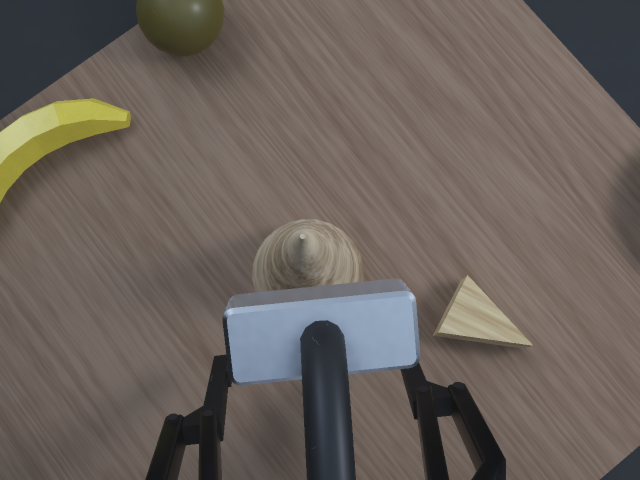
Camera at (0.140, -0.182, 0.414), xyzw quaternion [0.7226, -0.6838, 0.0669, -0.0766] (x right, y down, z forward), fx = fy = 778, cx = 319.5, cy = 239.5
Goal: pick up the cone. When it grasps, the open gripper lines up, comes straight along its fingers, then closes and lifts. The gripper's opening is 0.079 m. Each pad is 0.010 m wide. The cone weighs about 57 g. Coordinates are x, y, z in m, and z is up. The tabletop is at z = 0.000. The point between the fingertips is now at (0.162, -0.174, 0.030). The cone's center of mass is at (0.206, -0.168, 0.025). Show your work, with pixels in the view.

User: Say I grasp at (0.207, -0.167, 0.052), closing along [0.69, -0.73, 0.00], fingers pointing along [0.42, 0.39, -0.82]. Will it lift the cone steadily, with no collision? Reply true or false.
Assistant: Open fingertips: (236, 306) and (364, 200)
Their height above the table: 0.052 m
Way in: clear.
The fingers overlap it by 0.024 m from their tips.
Width at the pads: 0.029 m
Once gripped, the pads press on it about 20° from head-on.
Weight: about 57 g
Center of mass: (306, 265)
The pads can hold that.
Answer: true
